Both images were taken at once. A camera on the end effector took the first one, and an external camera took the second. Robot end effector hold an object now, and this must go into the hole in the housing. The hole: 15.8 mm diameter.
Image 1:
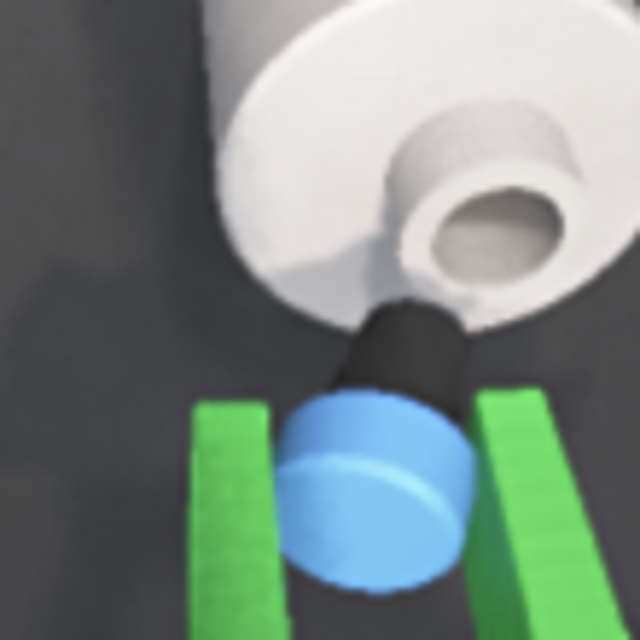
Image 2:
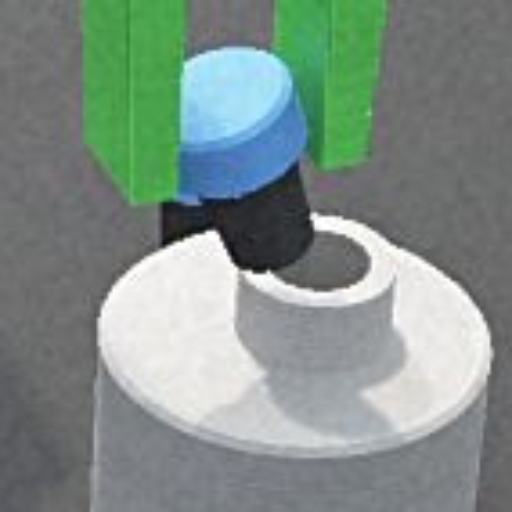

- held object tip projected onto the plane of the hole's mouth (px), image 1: [403, 281]
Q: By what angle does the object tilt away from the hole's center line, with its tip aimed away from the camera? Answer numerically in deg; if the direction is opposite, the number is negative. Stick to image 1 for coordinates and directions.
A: 7
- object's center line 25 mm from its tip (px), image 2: [222, 112]
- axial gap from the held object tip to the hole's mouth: 10 mm
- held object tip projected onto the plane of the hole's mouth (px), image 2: [267, 296]
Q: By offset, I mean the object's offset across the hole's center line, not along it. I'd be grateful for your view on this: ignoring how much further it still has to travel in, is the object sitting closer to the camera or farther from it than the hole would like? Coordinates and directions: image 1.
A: farther
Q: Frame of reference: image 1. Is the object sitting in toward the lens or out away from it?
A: out
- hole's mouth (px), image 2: [317, 260]
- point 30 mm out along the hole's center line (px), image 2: [331, 84]
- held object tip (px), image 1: [415, 340]
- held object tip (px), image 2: [271, 241]
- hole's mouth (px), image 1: [498, 239]
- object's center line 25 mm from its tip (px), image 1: [363, 508]
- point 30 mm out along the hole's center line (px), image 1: [555, 435]
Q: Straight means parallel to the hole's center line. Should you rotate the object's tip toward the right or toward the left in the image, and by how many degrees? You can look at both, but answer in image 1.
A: Toward the left, 19°
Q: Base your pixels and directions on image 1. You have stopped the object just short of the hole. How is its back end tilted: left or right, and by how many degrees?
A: Left, 19°
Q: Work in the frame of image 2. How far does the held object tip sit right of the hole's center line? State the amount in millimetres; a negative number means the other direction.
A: -7
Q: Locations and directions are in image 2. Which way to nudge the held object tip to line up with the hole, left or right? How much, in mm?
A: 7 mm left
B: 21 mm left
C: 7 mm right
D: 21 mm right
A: C
